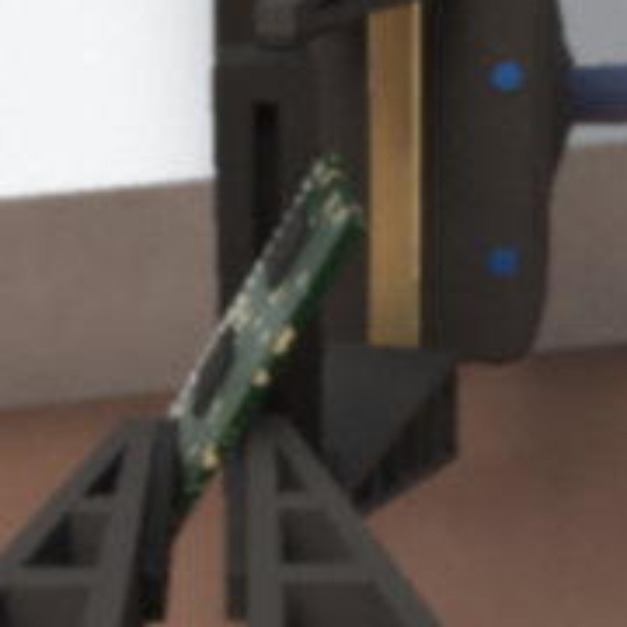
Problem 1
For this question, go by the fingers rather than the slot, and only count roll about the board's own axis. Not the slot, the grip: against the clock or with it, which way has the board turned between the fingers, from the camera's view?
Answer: with
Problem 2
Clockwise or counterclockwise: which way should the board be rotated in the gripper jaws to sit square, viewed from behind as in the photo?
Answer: Counterclockwise
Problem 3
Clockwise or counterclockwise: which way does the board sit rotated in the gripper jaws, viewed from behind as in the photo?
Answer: Clockwise
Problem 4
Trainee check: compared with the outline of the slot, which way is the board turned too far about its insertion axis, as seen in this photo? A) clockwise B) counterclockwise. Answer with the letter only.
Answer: A
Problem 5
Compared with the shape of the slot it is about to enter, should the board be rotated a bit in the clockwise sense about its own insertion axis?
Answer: No
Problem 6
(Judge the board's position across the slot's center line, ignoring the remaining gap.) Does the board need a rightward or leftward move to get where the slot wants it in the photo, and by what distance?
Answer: Rightward, 6.5 mm
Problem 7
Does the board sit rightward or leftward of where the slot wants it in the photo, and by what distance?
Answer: Leftward, 6.5 mm
